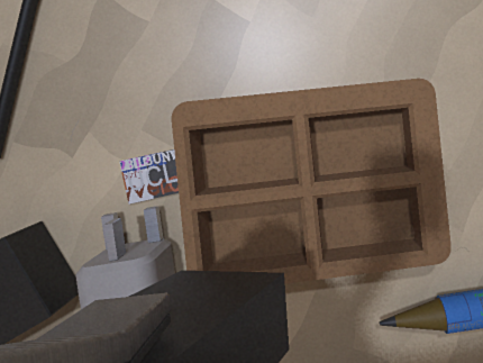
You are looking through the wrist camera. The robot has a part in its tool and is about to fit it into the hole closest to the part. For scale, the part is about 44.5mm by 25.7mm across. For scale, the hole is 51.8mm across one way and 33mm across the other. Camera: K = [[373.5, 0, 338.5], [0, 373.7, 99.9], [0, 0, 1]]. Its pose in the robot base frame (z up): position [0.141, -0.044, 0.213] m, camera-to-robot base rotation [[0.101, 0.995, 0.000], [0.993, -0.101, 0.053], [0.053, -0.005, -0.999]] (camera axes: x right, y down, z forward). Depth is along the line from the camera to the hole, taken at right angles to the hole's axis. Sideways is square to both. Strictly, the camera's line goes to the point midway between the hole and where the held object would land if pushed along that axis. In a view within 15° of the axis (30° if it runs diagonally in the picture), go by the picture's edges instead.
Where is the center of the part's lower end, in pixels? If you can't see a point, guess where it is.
(233, 306)
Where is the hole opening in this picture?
(251, 240)
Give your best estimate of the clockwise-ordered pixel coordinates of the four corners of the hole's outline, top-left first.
(195, 213), (300, 201), (306, 266), (202, 279)
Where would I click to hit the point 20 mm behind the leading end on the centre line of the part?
(197, 334)
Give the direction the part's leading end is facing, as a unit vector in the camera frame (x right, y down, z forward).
[0.31, 0.08, 0.95]
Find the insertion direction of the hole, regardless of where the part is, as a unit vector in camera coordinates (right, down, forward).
[-0.05, 0.01, 1.00]
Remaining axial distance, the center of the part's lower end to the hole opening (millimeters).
47.6 mm
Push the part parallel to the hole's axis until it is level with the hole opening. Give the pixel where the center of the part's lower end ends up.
(255, 254)
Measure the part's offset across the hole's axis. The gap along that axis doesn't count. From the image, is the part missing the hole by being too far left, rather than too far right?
No
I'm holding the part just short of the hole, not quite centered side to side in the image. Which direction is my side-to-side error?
Rightward.
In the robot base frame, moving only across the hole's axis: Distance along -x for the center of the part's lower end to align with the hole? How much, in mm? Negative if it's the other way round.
+7.5
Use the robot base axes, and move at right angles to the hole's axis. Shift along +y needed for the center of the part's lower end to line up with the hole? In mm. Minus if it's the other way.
-1.0
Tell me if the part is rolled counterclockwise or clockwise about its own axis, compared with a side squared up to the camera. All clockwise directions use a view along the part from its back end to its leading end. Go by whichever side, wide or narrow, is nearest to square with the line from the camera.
Clockwise
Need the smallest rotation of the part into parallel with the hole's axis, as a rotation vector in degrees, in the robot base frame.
[-21, 7, 0]
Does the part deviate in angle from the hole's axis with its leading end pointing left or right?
Right
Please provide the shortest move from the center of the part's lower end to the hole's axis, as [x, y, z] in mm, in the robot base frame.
[-7.5, -1.0, 0.0]
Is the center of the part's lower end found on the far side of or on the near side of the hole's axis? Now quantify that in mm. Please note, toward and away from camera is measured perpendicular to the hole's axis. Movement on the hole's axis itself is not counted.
Far side, 5.9 mm
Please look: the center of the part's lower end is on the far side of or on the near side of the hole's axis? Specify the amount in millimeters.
Far side, 5.9 mm
